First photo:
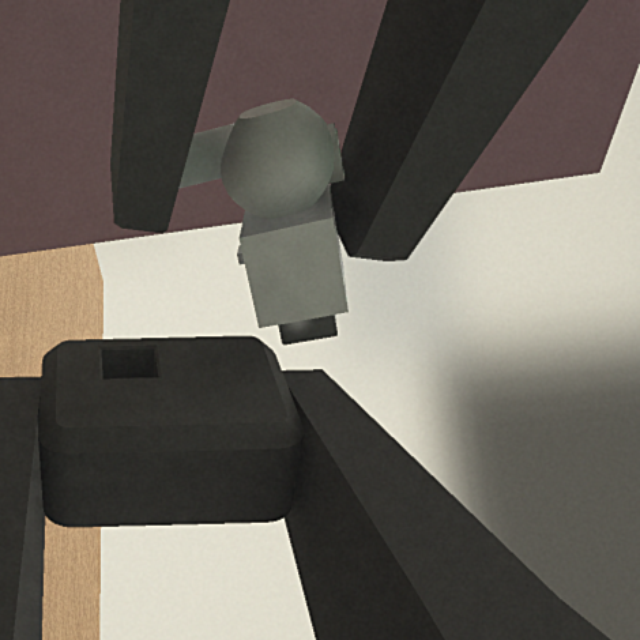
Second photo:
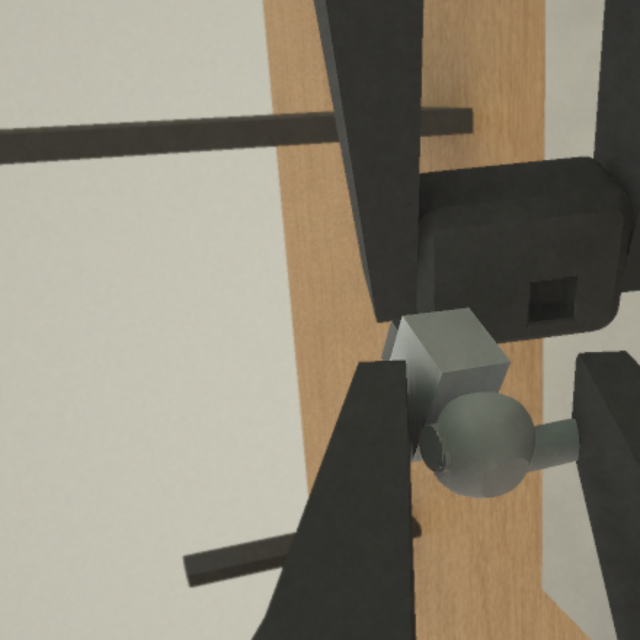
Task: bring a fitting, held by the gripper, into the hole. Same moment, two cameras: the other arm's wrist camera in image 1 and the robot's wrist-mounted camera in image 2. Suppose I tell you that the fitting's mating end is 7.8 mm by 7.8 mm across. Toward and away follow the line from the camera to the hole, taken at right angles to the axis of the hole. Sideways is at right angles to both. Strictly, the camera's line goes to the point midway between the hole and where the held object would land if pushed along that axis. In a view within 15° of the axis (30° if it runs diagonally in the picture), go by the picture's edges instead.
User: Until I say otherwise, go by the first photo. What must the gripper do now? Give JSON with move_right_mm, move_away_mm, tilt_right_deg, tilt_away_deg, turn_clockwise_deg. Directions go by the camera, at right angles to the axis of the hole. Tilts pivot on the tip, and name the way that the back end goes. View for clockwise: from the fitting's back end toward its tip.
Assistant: {"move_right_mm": -25.8, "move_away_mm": -4.8, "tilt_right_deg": 17, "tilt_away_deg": -7, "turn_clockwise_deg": -13}
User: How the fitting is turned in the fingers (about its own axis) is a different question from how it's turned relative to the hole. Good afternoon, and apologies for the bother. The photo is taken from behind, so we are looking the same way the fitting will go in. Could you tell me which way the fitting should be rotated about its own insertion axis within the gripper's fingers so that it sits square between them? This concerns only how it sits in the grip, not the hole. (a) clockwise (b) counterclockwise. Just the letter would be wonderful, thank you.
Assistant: b
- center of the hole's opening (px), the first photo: (129, 361)
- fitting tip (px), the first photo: (310, 330)
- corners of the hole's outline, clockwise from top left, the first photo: (101, 348), (154, 346), (158, 376), (103, 377)
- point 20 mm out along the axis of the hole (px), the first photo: (130, 236)
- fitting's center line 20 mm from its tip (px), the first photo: (284, 197)
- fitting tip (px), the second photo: (406, 335)
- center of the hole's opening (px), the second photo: (553, 301)
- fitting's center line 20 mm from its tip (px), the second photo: (465, 420)
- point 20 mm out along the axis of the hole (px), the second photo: (593, 369)
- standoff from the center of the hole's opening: 4.7 mm
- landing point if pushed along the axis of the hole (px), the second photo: (401, 319)
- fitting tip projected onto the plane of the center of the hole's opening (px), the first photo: (305, 357)
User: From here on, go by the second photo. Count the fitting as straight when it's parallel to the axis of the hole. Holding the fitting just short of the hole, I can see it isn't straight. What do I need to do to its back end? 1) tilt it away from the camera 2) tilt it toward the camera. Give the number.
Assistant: 2
